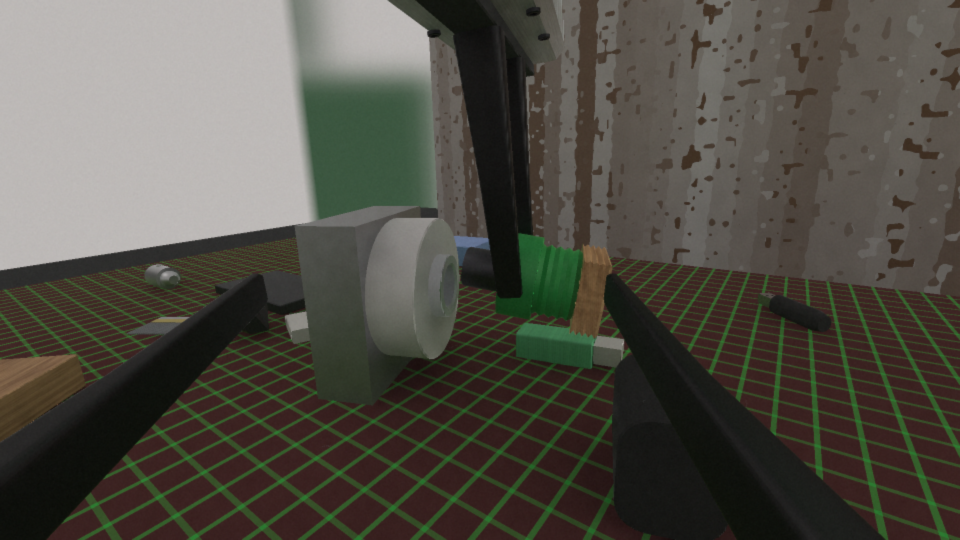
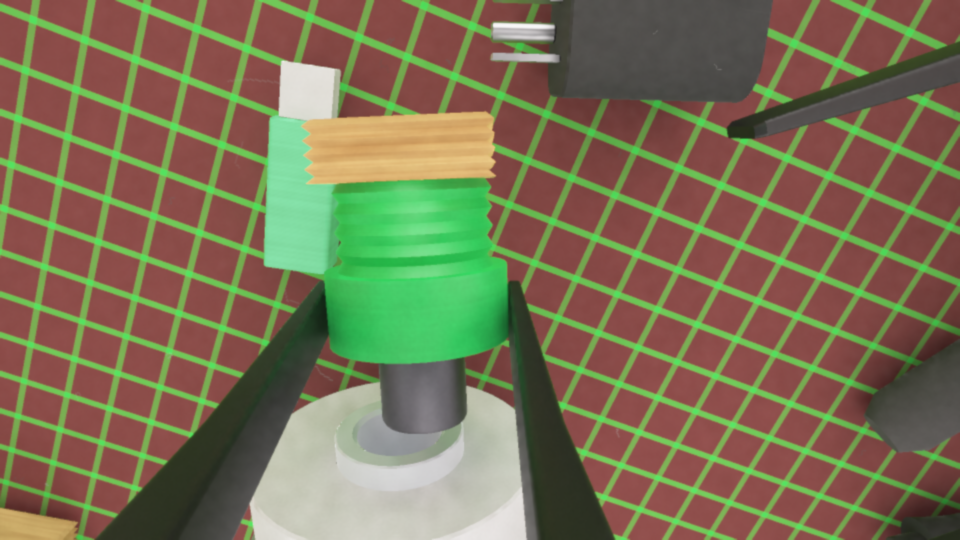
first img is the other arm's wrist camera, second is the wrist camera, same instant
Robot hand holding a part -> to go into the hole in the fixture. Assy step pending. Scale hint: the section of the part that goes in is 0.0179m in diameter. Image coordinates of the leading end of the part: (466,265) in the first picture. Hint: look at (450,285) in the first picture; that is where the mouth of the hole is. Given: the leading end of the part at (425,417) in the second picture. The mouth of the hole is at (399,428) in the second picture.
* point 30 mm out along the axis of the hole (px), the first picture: (512,288)
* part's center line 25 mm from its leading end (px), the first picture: (520,275)
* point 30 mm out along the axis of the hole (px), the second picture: (391,309)
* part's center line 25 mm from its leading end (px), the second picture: (418,300)
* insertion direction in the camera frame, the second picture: [0.02, 0.95, 0.30]
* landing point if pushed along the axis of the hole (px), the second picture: (427,458)
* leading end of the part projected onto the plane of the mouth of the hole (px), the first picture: (444,265)
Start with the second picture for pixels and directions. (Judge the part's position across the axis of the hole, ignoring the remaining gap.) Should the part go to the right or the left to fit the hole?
It should go to the left.
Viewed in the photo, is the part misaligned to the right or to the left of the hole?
Right
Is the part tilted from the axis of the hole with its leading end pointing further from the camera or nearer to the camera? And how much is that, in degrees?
9° nearer
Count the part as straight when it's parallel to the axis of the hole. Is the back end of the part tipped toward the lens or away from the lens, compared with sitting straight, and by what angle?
Away from the lens, 9°
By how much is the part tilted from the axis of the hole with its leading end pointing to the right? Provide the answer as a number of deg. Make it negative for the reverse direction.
0
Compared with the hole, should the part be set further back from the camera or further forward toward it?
Further back
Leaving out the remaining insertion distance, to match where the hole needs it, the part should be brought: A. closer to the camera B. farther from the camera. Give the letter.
B
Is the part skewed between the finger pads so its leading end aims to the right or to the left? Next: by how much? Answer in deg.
2° right
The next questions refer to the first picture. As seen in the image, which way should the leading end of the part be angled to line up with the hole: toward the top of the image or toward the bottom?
bottom
